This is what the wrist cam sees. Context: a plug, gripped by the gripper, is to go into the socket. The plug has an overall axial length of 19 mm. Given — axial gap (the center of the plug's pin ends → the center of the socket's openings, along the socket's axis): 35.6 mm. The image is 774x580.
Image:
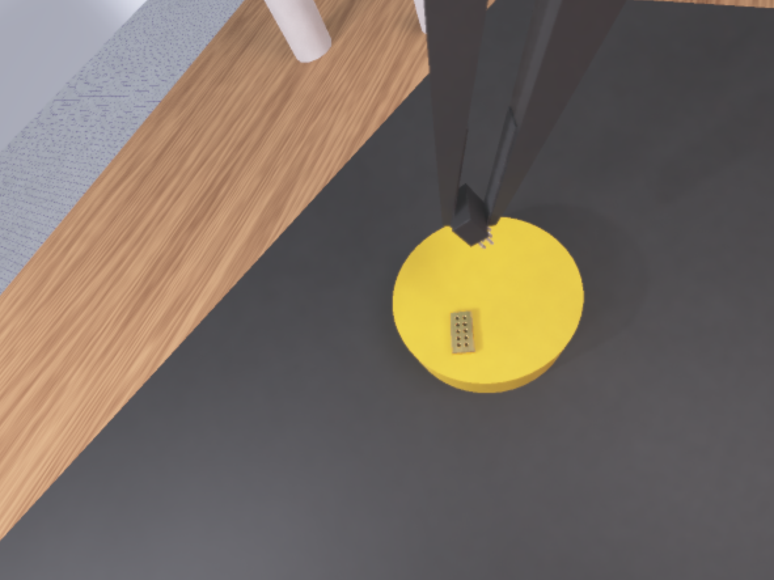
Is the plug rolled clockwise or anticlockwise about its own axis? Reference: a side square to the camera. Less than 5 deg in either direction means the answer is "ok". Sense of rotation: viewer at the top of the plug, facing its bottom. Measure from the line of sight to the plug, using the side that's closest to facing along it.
Clockwise
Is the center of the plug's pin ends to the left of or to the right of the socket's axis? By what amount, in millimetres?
16.5 mm right
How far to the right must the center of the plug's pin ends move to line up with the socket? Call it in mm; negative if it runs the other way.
-16.5
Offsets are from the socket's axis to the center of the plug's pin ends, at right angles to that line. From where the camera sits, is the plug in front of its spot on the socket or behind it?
behind
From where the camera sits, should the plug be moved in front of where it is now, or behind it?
in front
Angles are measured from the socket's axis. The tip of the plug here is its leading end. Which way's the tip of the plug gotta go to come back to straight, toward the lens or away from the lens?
Away
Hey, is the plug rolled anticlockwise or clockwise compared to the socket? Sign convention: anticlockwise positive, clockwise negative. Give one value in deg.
2.9
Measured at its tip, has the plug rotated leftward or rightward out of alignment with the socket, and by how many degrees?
Rightward, 29.7°
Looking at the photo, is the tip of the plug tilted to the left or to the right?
To the right.
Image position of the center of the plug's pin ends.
(486, 232)
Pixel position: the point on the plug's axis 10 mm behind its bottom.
(472, 219)
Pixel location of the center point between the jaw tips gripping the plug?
(467, 218)
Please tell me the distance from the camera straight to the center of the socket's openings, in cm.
15.1 cm
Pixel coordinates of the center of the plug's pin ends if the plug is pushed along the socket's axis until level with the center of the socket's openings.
(488, 276)
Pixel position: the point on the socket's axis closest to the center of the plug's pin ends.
(452, 299)
